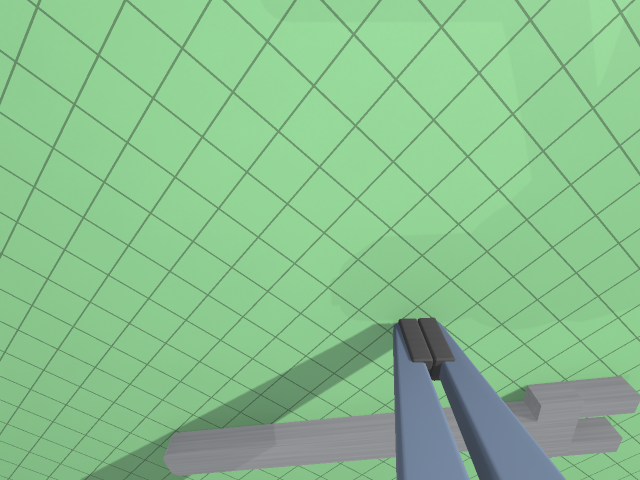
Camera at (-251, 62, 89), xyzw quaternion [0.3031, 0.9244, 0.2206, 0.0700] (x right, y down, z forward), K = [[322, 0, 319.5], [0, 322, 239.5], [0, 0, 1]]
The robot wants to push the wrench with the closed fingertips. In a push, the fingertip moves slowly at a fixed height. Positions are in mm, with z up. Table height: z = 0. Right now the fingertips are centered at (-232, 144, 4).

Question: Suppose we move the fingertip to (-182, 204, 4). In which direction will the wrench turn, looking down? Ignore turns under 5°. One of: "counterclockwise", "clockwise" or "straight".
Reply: counterclockwise

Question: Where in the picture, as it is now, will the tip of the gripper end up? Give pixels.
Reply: (382, 459)

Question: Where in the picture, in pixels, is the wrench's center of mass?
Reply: (406, 433)

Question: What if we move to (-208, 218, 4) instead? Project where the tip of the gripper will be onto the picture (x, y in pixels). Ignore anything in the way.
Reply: (448, 454)

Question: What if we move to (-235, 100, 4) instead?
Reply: (350, 229)

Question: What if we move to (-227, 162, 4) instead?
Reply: (427, 362)
